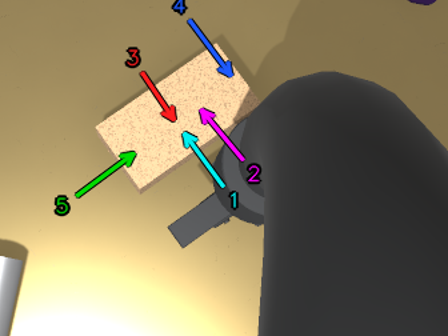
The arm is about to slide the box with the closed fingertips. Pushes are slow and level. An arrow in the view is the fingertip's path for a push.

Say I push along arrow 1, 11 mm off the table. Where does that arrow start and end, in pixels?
From [222, 185] to [185, 134]

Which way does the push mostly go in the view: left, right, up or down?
up

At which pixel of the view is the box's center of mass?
[177, 120]

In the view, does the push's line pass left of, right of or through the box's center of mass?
Through it

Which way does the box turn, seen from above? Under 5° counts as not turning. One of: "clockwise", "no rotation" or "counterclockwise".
no rotation
